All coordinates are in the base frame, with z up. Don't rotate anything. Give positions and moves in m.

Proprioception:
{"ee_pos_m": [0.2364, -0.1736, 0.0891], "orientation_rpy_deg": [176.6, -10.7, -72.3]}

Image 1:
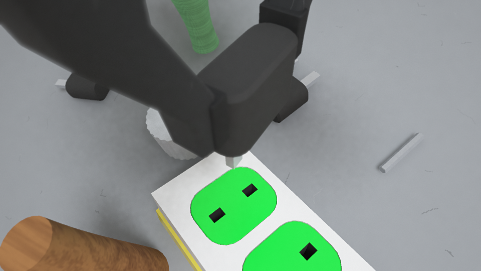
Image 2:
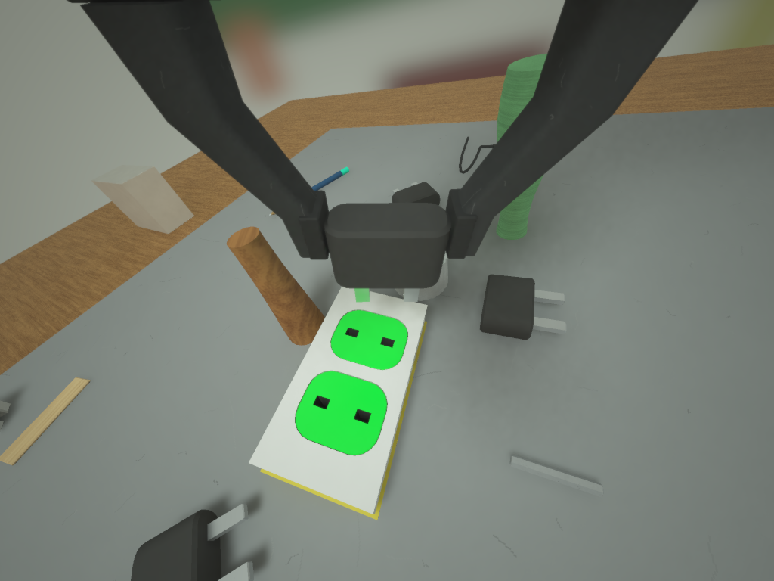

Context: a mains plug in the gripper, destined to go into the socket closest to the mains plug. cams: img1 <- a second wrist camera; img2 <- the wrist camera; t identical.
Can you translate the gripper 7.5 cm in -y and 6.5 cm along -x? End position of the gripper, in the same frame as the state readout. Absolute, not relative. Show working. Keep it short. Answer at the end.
Now at [0.2364, -0.1736, 0.0891]
Move by [-0.0650, -0.0750, 0.0000]
x: 0.2364 - 0.0650 = 0.1714
y: -0.1736 - 0.0750 = -0.2486
z: 0.0891 + 0.0000 = 0.0891
Final answer: [0.1714, -0.2486, 0.0891]
